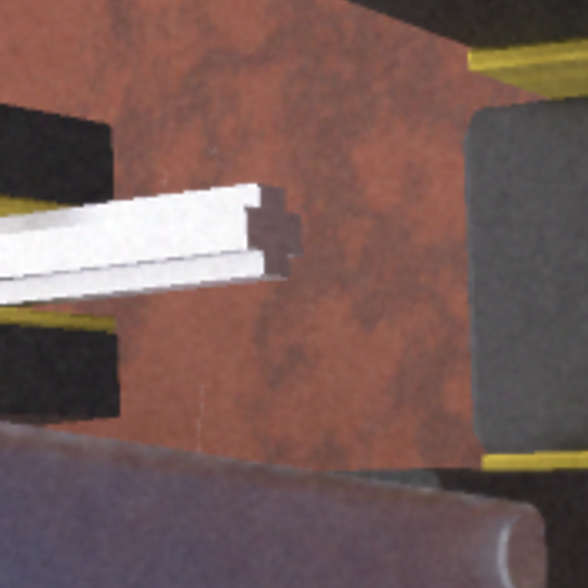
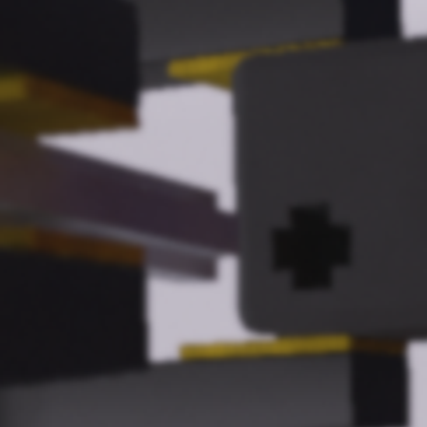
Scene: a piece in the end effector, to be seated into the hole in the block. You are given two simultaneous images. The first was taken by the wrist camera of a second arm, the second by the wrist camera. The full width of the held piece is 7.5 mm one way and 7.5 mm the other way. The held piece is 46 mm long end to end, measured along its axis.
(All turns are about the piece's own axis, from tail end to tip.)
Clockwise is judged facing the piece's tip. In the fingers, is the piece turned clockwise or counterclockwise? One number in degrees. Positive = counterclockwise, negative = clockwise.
+0.6
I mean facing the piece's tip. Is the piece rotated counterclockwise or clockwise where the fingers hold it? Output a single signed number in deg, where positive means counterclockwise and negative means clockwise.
+0.6
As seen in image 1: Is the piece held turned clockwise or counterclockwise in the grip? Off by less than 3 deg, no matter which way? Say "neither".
neither
